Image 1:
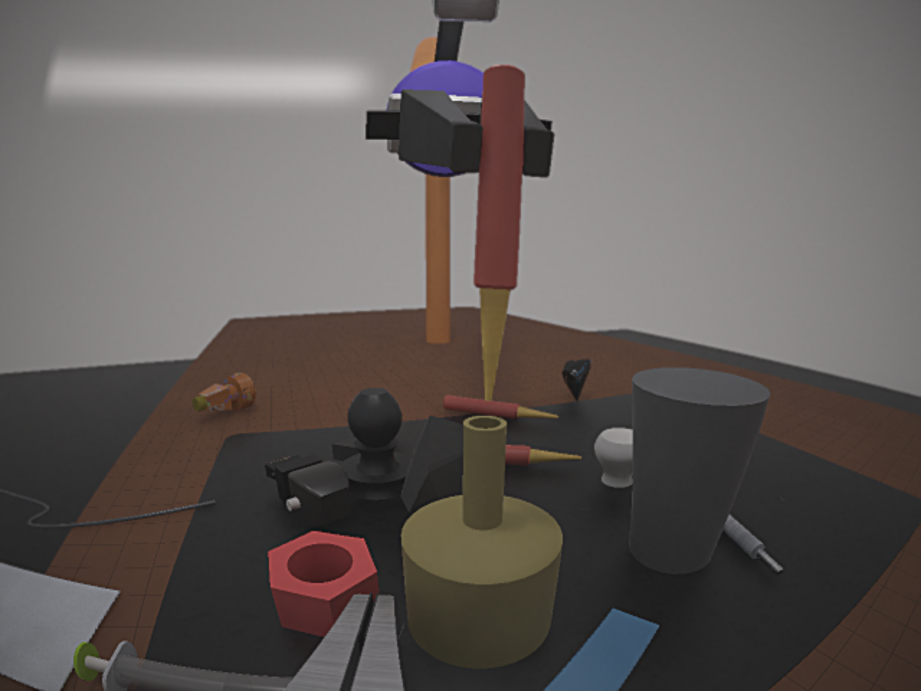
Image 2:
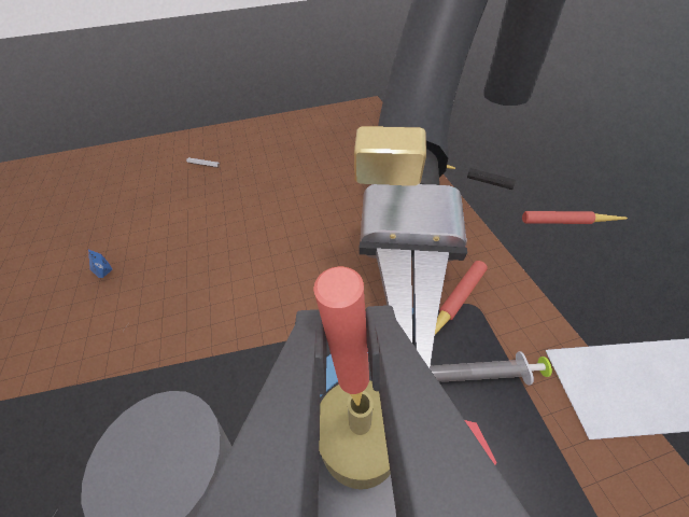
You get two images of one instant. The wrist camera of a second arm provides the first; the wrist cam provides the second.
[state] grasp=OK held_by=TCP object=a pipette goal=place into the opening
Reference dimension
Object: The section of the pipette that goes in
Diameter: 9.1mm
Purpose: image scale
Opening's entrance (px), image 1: [484, 422]
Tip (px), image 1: [488, 400]
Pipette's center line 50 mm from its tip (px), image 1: [498, 229]
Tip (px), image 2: [357, 403]
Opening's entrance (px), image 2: [360, 403]
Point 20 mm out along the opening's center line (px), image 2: [360, 389]
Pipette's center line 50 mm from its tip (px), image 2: [351, 362]
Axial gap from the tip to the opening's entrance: 7 mm
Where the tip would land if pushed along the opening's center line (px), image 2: [357, 407]
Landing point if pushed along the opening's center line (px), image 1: [487, 420]
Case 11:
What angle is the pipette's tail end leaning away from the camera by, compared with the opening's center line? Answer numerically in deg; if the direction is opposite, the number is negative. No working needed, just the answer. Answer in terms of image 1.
1
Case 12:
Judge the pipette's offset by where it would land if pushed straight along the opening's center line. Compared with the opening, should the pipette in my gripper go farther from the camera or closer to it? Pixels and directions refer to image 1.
It should go closer to the camera.
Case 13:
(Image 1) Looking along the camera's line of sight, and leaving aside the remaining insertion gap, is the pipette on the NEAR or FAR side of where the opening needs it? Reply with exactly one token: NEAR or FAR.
FAR
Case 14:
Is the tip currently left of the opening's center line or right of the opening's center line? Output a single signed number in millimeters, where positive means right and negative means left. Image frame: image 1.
1
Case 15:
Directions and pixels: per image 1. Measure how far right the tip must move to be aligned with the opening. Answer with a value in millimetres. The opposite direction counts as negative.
-1
